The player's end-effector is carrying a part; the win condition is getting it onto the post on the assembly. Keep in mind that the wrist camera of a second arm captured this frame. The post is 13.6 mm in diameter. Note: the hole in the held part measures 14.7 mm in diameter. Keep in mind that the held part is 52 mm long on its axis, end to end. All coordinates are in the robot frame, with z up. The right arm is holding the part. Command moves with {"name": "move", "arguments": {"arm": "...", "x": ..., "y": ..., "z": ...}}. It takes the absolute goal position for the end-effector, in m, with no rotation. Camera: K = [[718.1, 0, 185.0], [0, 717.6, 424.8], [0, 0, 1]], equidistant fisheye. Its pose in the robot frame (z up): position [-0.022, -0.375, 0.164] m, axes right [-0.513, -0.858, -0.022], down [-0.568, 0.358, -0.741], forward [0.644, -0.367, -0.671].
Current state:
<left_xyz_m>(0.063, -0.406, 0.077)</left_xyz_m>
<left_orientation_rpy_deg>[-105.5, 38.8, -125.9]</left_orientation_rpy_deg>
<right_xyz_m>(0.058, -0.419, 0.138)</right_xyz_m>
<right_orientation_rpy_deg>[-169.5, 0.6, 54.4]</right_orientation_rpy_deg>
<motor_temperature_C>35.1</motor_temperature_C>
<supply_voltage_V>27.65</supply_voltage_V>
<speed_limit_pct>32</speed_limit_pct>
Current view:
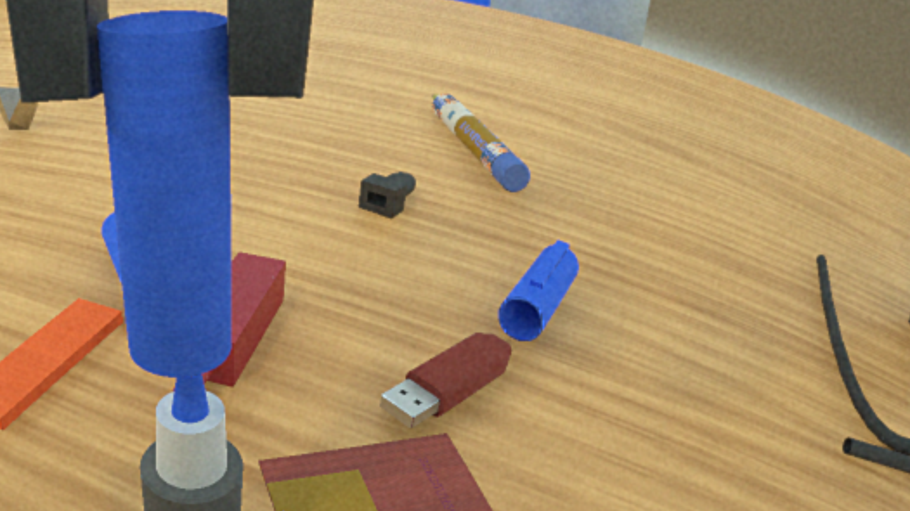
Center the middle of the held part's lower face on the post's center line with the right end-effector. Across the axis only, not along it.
{"name": "move", "arguments": {"arm": "right", "x": 0.059, "y": -0.421, "z": 0.138}}
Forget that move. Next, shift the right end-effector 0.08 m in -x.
{"name": "move", "arguments": {"arm": "right", "x": -0.022, "y": -0.419, "z": 0.138}}
